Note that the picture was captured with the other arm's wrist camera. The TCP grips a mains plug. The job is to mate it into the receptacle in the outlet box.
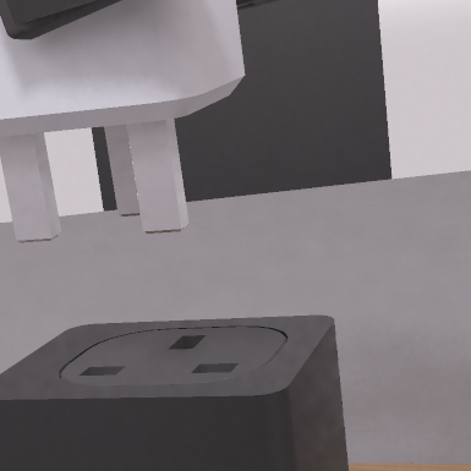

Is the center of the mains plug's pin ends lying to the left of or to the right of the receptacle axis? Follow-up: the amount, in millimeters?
left, 6 mm
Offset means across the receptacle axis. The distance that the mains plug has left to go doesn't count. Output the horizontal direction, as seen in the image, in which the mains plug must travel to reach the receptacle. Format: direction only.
right
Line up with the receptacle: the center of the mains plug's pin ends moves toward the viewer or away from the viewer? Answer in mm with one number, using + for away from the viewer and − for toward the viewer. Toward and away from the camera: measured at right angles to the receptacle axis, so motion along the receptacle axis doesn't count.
17
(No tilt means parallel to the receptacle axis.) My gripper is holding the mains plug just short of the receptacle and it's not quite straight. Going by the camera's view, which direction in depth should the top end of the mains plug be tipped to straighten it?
Away from the camera
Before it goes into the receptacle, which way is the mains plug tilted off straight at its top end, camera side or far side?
Camera side
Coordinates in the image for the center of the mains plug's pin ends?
(122, 221)
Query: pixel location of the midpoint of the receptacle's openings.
(174, 353)
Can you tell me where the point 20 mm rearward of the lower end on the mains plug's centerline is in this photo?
(103, 101)
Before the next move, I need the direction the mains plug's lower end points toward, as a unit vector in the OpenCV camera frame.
[0.13, 0.95, 0.29]
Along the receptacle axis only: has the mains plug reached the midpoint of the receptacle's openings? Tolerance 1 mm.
no
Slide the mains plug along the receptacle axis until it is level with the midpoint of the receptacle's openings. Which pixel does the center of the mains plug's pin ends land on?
(145, 384)
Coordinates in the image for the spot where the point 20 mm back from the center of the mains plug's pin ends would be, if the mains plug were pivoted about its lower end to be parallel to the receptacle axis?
(105, 101)
